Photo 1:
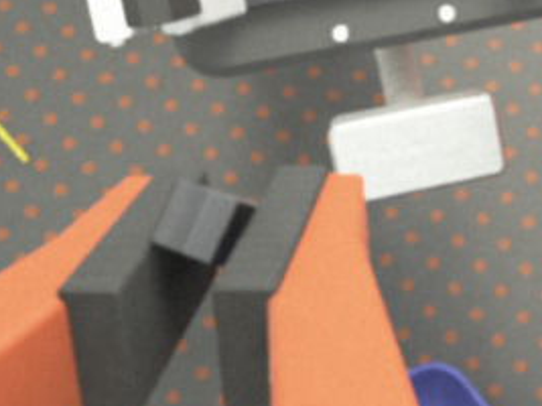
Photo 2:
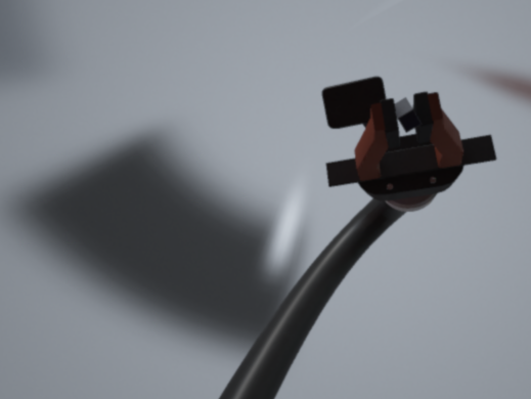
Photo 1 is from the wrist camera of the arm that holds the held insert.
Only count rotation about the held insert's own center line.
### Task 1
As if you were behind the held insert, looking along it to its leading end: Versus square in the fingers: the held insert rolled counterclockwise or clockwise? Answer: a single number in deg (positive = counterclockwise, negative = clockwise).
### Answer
-21
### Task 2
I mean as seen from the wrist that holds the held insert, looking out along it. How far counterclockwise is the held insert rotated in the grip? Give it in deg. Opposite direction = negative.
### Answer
-21
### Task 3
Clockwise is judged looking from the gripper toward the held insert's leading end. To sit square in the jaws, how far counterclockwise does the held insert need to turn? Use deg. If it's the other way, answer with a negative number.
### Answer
21
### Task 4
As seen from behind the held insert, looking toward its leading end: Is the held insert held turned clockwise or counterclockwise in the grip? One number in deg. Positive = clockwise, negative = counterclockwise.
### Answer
21
